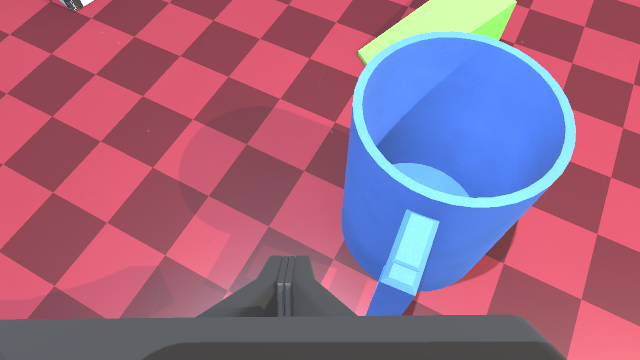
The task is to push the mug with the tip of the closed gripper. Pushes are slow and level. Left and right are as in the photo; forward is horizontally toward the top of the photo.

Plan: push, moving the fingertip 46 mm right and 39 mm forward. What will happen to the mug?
It slides along with almost no turn.

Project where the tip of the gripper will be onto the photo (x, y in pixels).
(414, 180)

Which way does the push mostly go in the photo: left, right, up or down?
right
